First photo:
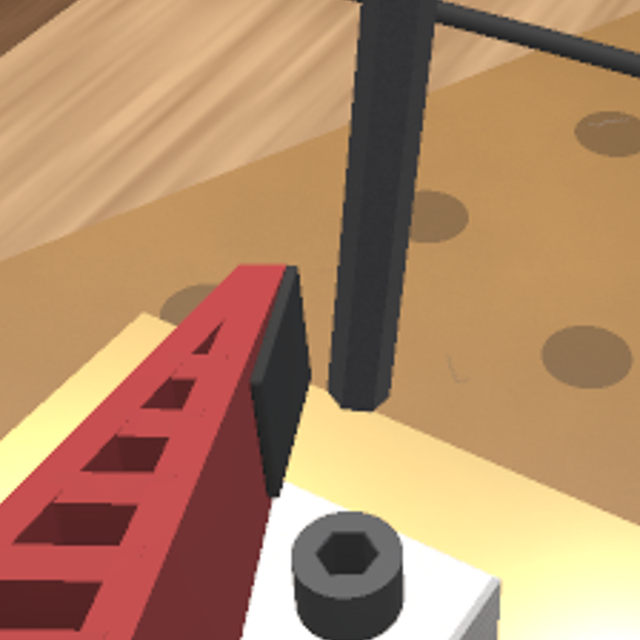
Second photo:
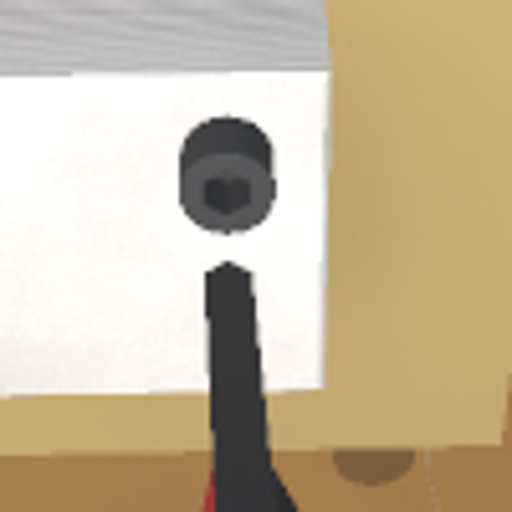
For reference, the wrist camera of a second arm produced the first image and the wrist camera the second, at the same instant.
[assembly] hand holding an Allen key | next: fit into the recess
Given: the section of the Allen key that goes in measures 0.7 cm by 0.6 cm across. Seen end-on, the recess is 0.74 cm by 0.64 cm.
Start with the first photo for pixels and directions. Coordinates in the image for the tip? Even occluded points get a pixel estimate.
[358, 396]

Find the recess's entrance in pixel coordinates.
[347, 553]

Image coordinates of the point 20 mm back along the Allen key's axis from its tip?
[373, 248]

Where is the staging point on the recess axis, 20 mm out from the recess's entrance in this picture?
[340, 441]

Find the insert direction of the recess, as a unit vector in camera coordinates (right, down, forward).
[-0.08, 0.70, 0.71]

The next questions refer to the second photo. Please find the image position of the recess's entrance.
[227, 194]

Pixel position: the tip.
[228, 283]

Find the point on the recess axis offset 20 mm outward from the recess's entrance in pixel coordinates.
[227, 282]

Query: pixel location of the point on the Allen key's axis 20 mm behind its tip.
[234, 368]

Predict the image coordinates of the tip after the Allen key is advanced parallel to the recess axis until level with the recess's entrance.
[228, 173]

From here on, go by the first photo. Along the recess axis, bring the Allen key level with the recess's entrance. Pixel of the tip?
[364, 535]

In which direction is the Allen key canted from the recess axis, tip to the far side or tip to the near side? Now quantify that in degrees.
near side, 5°

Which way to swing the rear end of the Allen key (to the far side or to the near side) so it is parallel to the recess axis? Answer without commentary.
near side

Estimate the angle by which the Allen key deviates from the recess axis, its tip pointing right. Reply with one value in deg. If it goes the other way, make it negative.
-6

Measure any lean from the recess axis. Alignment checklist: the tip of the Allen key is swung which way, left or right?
left

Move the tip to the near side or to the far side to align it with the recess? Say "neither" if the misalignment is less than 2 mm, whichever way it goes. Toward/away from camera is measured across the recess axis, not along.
near side

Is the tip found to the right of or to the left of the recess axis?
right

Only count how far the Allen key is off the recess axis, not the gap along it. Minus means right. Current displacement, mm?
-2.2 mm
